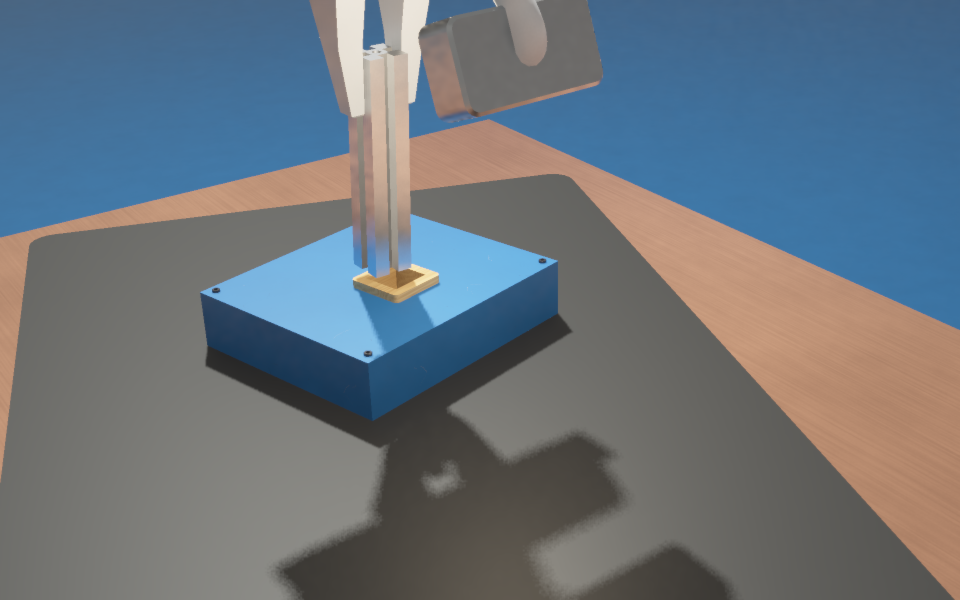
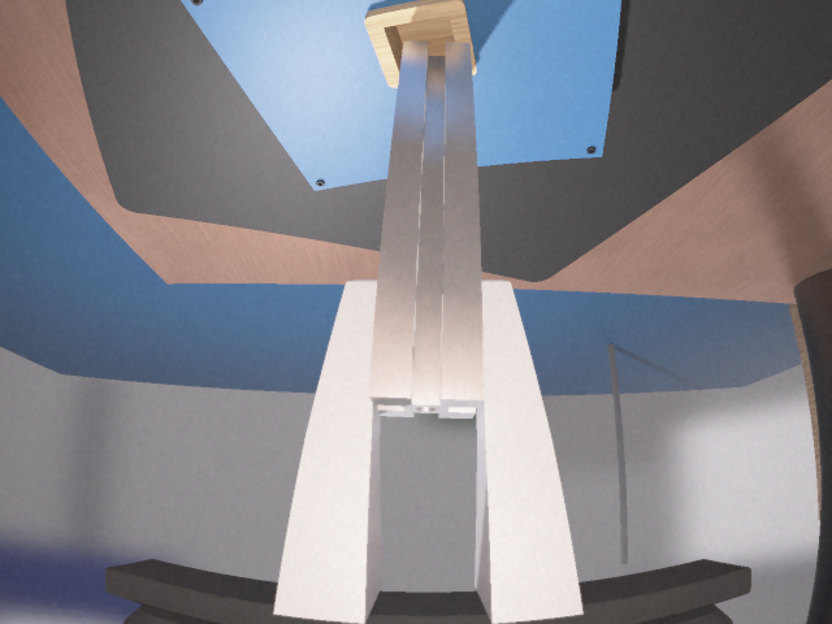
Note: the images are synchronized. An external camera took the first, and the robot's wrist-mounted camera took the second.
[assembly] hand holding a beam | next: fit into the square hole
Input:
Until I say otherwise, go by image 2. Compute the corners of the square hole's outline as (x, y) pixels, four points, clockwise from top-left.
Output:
[383, 27], [449, 15], [460, 65], [400, 75]

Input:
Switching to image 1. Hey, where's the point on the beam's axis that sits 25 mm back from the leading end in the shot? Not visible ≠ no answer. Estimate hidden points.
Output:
[381, 217]

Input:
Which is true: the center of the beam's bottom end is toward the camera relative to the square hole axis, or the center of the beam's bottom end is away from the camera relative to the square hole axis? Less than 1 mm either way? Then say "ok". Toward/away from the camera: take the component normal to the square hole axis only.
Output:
Away

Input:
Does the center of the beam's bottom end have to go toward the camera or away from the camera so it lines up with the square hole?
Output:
Toward

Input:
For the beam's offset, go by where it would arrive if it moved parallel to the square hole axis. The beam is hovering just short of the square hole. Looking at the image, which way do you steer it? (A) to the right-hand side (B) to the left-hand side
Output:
A

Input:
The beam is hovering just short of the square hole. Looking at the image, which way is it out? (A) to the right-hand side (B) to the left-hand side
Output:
B

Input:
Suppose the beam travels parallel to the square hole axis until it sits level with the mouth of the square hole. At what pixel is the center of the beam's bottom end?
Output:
[383, 275]

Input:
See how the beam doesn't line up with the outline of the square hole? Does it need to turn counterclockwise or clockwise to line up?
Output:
counterclockwise

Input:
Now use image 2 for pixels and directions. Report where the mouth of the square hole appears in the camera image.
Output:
[423, 46]

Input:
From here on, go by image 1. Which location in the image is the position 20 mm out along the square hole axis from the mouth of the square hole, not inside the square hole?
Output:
[393, 238]

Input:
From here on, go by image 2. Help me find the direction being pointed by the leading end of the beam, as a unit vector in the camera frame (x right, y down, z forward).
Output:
[0.03, -0.93, 0.37]

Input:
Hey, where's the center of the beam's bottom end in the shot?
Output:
[436, 66]

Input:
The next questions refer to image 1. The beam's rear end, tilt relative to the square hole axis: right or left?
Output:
Right

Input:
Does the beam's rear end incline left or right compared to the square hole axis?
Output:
Right

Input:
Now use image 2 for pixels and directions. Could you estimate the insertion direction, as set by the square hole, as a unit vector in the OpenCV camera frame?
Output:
[0.00, -0.94, 0.35]

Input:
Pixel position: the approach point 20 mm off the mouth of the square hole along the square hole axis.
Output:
[422, 83]

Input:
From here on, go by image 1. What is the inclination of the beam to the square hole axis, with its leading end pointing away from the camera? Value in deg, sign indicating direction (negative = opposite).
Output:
0

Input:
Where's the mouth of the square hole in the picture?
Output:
[395, 276]

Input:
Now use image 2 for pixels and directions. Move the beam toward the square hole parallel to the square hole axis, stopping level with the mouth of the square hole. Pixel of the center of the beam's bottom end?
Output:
[436, 57]

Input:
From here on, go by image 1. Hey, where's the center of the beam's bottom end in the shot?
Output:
[382, 265]

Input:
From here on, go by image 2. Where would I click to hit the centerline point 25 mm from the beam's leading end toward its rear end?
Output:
[435, 116]

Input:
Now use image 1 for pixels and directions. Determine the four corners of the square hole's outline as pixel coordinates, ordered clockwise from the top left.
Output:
[365, 278], [395, 264], [425, 274], [396, 289]
